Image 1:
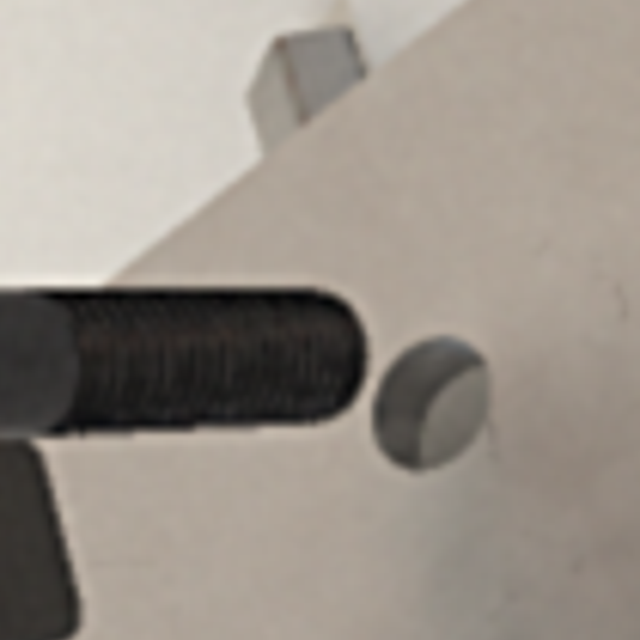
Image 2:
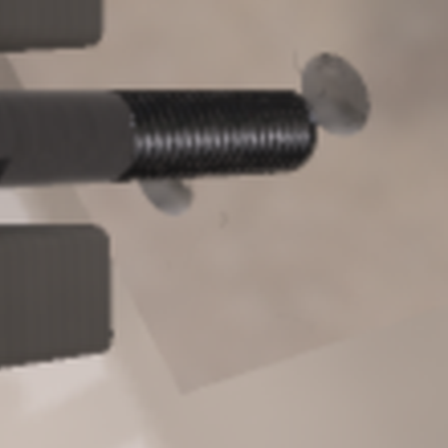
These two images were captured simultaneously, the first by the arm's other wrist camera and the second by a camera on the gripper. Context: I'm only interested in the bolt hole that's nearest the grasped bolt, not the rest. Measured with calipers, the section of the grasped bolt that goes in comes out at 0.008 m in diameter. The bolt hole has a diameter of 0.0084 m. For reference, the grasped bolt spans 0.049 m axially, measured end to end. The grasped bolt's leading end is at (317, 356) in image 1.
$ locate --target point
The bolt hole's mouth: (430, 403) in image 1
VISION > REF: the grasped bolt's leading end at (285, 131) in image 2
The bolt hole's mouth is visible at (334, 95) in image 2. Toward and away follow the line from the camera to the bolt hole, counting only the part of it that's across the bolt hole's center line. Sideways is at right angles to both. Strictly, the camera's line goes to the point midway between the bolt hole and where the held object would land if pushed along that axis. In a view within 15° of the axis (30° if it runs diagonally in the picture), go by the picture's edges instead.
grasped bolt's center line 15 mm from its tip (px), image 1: (150, 360)
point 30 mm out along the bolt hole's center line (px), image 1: (118, 223)
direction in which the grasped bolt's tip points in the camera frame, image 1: [0.64, -0.06, 0.76]
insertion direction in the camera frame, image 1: [0.62, 0.28, 0.74]
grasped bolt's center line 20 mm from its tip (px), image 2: (144, 135)
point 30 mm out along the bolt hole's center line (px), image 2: (119, 209)
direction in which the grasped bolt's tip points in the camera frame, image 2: [0.65, -0.06, 0.76]
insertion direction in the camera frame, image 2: [0.67, -0.38, 0.64]
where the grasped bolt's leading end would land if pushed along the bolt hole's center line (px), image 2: (348, 97)
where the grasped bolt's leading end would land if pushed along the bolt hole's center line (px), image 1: (407, 407)

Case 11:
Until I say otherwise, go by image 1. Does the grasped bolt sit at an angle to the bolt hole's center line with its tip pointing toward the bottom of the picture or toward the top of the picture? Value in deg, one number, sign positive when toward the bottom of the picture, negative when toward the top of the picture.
-18

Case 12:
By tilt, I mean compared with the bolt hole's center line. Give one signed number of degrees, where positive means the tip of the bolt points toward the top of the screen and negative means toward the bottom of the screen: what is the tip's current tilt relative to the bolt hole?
18

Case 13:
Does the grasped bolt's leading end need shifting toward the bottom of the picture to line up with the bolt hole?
no

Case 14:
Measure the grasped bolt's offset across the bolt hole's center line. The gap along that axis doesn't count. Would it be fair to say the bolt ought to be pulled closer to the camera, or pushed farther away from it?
pulled

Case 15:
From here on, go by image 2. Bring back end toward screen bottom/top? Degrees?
Toward screen bottom, 16°

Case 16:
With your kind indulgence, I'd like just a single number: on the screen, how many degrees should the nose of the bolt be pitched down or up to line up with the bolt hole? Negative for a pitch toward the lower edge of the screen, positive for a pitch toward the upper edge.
+16°
